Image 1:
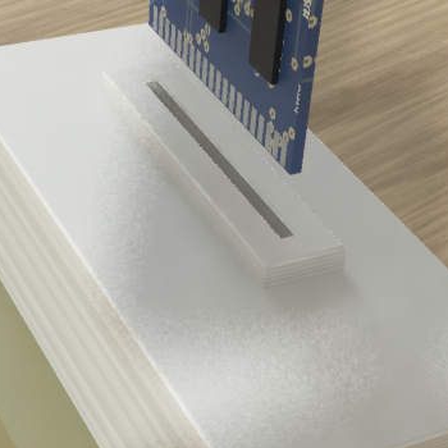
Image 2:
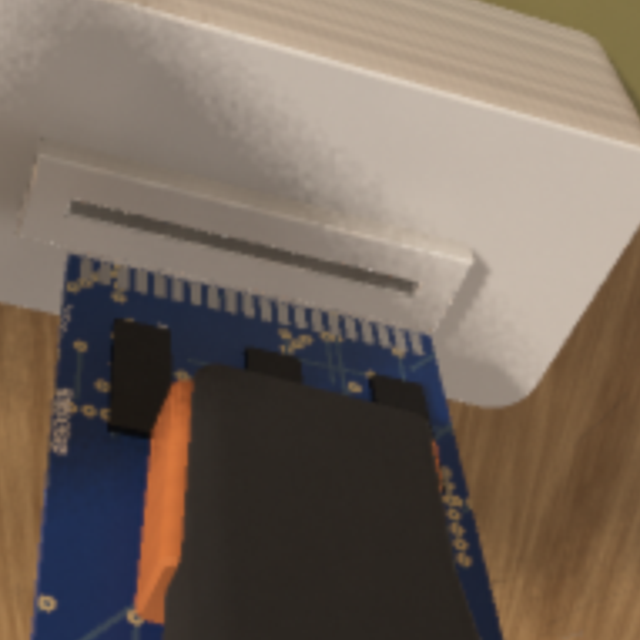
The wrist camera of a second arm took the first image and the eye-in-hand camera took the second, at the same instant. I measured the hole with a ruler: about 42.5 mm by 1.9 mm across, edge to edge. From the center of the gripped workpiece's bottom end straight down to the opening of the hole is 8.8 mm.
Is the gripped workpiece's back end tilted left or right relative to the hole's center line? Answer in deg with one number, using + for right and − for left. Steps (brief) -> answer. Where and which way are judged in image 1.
Leading end at [218, 94]
10 mm back along its center line: [224, 24]
If it were straight, that would be at [224, 24]
The difference has a component of 0.1 px left
At about 7.8 px/mm, that's 0.1 / 7.8 = 0.0 mm
Its back end leans asin(0.0 / 10) = 0° that way
Answer: 0
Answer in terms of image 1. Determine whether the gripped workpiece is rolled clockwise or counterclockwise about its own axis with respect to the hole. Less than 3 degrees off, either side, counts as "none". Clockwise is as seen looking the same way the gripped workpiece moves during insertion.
none
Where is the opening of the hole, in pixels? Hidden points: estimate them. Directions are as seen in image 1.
[214, 151]
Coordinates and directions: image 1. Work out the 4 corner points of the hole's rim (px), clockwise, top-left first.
[145, 80], [156, 78], [295, 233], [281, 236]
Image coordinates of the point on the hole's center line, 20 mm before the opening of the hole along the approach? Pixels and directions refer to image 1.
[225, 16]
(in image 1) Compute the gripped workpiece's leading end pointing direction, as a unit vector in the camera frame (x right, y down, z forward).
[-0.07, 0.75, 0.65]
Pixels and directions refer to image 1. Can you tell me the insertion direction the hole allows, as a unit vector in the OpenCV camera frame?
[-0.07, 0.75, 0.65]
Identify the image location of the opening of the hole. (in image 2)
[249, 250]
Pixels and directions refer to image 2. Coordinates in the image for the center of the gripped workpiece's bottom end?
[254, 300]
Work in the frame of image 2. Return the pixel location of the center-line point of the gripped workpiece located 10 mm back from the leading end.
[259, 362]
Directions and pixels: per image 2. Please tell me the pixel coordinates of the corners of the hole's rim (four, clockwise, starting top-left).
[72, 201], [420, 284], [414, 296], [67, 214]
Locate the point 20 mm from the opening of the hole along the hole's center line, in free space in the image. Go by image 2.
[259, 369]
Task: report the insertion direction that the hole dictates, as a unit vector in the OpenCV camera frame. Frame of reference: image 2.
[-0.07, -0.62, 0.78]
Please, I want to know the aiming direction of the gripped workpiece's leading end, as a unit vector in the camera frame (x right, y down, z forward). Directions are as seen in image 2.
[-0.07, -0.62, 0.78]
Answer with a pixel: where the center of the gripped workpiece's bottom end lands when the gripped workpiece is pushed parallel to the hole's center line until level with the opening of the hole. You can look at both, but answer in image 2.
[250, 250]
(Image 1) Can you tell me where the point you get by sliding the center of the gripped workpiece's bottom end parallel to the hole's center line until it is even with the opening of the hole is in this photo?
[214, 151]
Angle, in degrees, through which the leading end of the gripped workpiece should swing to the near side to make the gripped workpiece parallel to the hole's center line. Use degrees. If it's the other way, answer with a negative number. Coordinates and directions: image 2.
0
